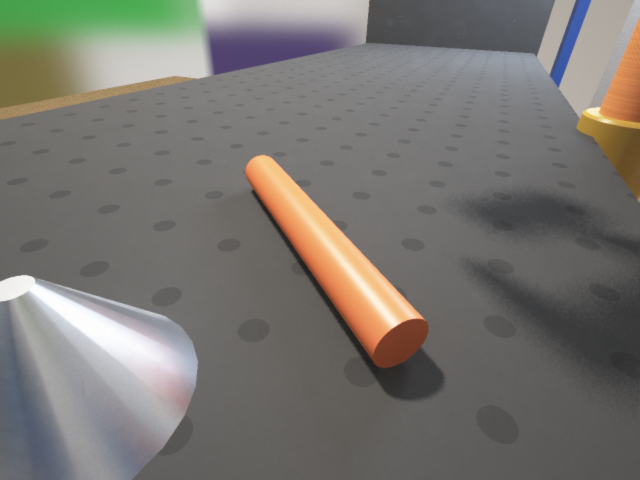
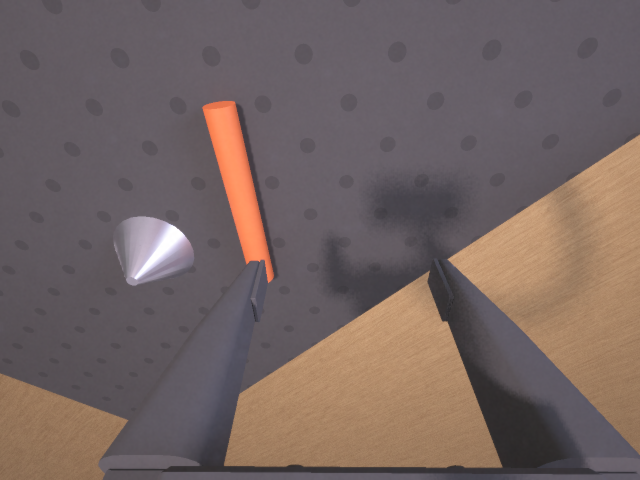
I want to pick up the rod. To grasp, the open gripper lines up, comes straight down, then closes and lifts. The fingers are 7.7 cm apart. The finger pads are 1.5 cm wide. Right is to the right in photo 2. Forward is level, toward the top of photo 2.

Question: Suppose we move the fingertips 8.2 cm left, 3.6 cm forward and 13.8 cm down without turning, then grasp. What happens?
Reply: It's held firmly, and lifts cleanly.

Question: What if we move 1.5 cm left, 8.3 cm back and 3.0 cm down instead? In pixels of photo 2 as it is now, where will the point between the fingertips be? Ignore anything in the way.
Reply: [317, 331]

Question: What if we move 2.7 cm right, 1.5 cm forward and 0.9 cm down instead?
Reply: [404, 234]

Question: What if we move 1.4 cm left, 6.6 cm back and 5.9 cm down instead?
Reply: [319, 285]

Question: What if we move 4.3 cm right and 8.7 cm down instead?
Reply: [402, 188]
